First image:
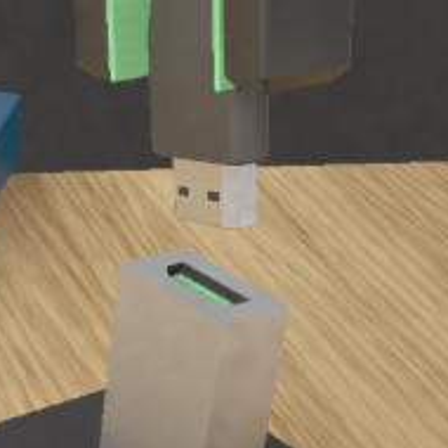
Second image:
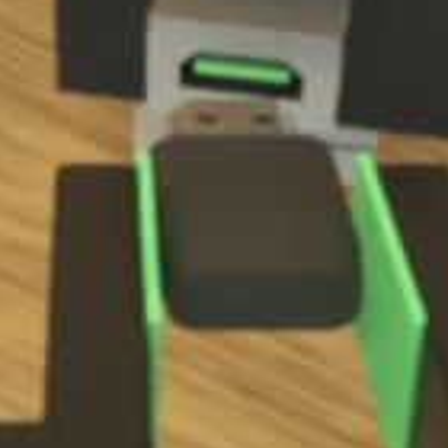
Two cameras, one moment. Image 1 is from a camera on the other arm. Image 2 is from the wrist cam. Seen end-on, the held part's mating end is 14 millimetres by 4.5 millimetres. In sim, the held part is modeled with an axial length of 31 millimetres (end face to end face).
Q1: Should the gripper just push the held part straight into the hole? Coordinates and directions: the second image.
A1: No. Swing the held part's back end 13° left and 2° to the far side, pivoting on its leading end. Then guide it straight in.
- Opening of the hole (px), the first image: (203,284)
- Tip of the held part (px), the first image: (210,221)
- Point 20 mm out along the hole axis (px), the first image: (222,150)
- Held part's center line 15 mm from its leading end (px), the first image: (208,111)
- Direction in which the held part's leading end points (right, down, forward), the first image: [0.05, 0.91, 0.42]
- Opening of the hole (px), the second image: (240,75)
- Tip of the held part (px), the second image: (230,115)
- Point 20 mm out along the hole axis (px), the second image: (216,169)
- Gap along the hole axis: 9.7 mm
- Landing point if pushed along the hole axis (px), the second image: (241,73)
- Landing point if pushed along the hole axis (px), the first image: (201,284)
